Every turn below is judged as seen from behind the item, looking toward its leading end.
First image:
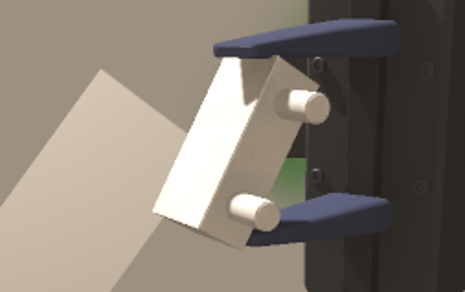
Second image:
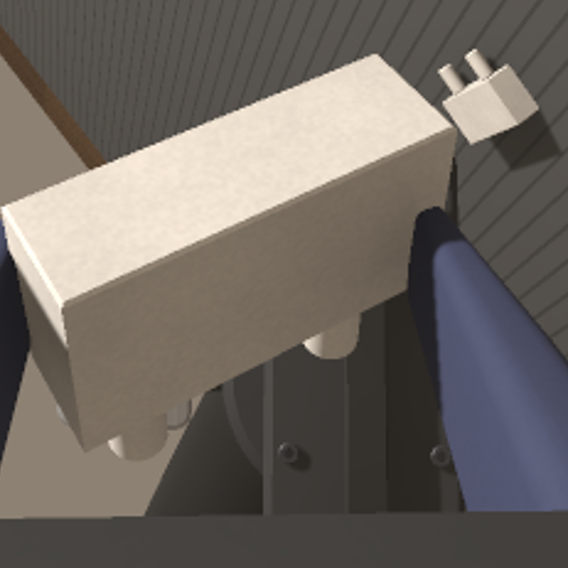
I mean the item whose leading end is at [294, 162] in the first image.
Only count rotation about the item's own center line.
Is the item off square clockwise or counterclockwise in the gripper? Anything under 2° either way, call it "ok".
counterclockwise
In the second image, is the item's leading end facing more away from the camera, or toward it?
away
